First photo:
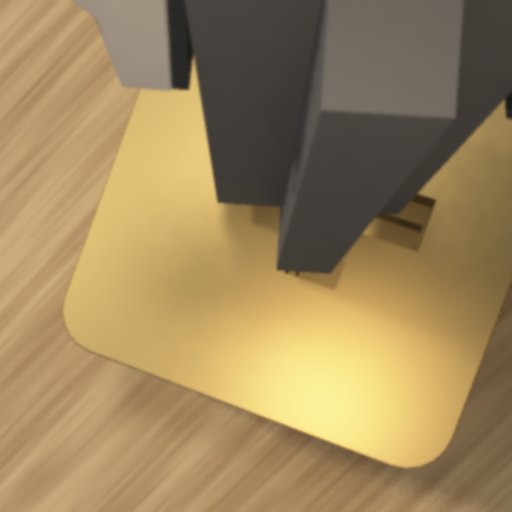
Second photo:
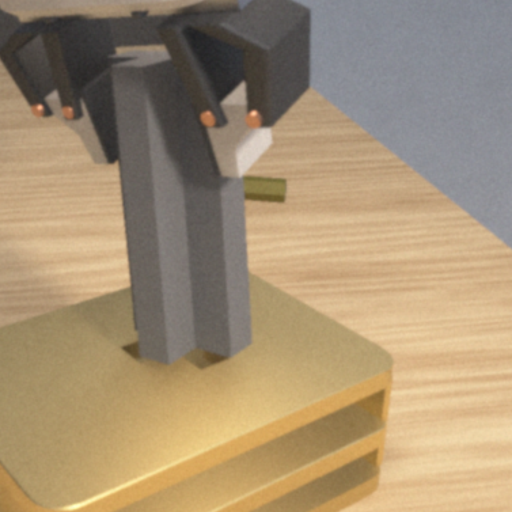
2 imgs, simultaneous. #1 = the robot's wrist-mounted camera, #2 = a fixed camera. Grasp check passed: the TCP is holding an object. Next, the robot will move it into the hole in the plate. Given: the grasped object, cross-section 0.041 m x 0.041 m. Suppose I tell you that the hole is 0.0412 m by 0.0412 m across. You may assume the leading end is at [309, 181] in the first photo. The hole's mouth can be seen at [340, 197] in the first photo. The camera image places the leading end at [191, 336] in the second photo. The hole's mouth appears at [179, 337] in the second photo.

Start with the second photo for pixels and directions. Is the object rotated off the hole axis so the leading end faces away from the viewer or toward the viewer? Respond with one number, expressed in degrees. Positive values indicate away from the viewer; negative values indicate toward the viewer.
-5
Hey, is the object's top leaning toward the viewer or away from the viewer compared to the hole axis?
away
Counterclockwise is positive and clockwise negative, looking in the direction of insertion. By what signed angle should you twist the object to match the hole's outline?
-16°
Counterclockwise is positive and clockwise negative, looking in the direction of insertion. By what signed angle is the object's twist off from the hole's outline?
+16°
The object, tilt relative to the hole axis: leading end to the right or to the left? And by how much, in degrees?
right, 5°
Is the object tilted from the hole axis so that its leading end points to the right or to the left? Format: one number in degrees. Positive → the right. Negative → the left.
5
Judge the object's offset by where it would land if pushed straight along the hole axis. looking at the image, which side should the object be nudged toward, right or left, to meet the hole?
left
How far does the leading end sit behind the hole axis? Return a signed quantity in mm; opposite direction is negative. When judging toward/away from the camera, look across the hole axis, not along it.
-6
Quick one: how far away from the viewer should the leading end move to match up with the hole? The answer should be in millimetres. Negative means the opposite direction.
6
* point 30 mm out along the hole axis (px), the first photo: [342, 152]
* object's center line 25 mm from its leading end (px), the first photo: [321, 145]
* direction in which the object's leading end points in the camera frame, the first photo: [0.02, -0.01, 1.00]
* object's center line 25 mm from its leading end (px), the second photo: [186, 268]
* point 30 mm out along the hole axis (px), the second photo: [179, 260]
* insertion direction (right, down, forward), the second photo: [0.02, 0.92, 0.40]
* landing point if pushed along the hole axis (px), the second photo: [191, 347]
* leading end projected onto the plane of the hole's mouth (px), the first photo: [310, 187]
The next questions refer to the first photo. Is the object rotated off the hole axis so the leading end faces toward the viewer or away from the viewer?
away
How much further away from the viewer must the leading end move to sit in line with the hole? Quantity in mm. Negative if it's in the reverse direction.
-3
